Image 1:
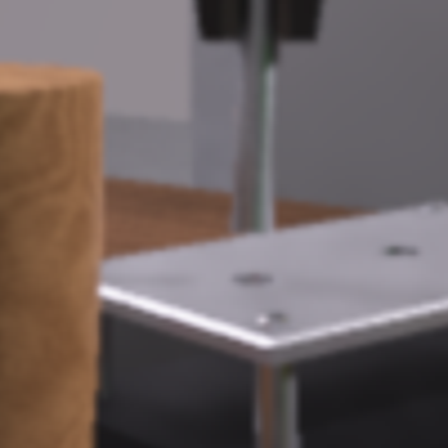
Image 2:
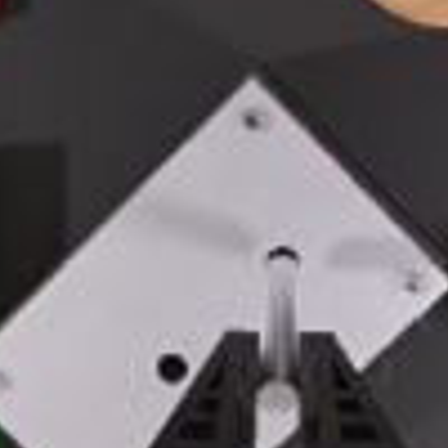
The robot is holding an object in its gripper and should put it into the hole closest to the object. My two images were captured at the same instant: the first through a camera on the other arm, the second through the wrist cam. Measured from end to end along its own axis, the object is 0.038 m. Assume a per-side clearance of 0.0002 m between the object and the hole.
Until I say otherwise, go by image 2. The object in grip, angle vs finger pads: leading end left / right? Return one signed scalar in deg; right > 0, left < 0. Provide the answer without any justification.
1
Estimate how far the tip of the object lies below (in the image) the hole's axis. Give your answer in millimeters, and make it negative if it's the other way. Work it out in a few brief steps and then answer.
Leading end at [283, 271], hole at [282, 263]
Gap along the axis ≈ 6.4 mm
Pushed straight in, it lands at [283, 263]
Its miss has a component of 0.1 px toward the top of the picture
Scale that way ≈ 5.48 px/mm
Offset = 0.1 / 5.48 = 0.0 mm
Final answer: 0.0
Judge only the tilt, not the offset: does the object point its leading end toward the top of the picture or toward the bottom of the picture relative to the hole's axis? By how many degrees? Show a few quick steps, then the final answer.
Leading end at [283, 271]
30 mm back along its center line: [279, 368]
If it were straight, that would be at [283, 315]
The difference has a component of 55.2 px toward the bottom of the picture
At about 6.56 px/mm, that's 55.2 / 6.56 = 8.4 mm
Its rear end leans asin(8.4 / 30) = 16° that way, so its leading end points toward the top of the picture
Final answer: 16° up
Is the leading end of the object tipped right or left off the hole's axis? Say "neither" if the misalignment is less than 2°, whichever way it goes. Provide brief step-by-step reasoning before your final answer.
Leading end at [283, 271]
30 mm back along its center line: [279, 368]
If it were straight, that would be at [283, 315]
The difference has a component of 4.0 px left
At about 6.85 px/mm, that's 4.0 / 6.85 = 0.6 mm
Its rear end leans asin(0.6 / 30) = 1° that way, so its leading end points right
Final answer: neither
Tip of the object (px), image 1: [251, 233]
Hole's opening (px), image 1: [252, 279]
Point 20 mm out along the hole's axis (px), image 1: [251, 136]
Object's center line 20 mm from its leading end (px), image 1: [257, 91]
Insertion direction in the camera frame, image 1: [0.01, 0.99, 0.11]
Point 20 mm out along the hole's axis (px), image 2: [282, 289]
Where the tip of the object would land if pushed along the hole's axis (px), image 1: [251, 279]
